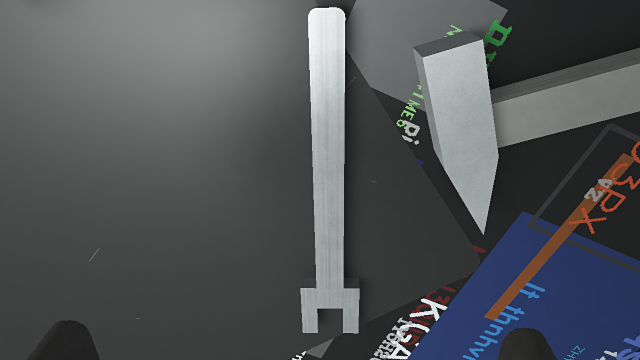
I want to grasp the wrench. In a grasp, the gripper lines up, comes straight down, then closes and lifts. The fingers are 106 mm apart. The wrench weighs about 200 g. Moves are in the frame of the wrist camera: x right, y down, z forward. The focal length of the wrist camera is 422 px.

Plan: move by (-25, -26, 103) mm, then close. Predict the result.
It's held firmly, and lifts cleanly.

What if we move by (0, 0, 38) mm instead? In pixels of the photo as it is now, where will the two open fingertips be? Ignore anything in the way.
(153, 302) and (451, 306)

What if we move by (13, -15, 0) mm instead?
(148, 285) and (547, 291)
